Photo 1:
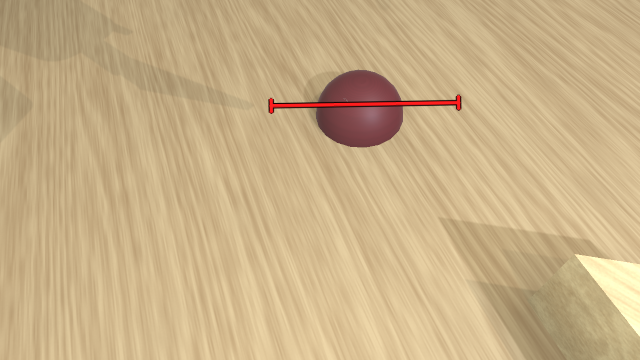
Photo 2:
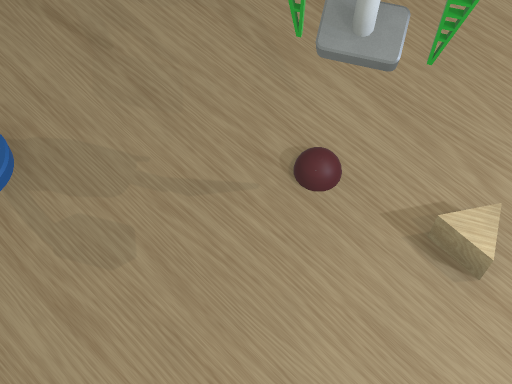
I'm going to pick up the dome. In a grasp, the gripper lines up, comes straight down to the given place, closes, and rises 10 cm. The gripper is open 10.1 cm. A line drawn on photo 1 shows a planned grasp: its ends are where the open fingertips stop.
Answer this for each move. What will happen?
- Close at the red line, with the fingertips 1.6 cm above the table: It slips out of the fingers as they lift.
